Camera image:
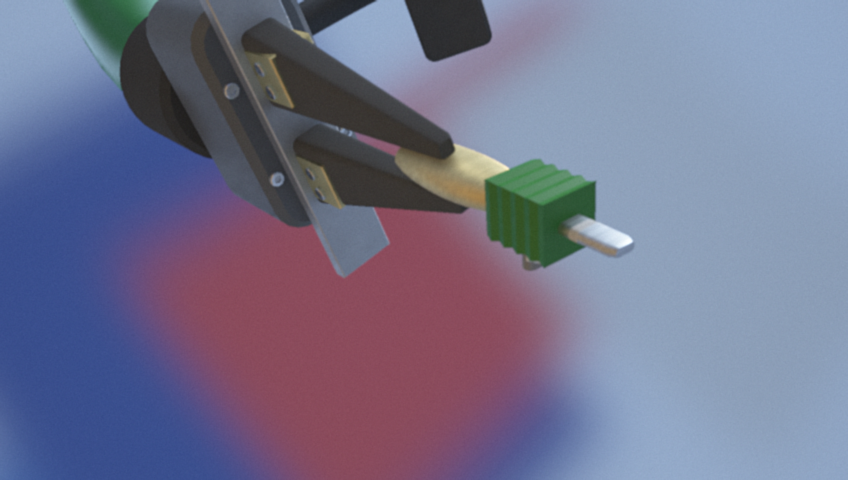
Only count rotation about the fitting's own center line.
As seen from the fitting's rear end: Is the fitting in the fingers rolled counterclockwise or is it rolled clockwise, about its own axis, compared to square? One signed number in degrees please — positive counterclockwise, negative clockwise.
15
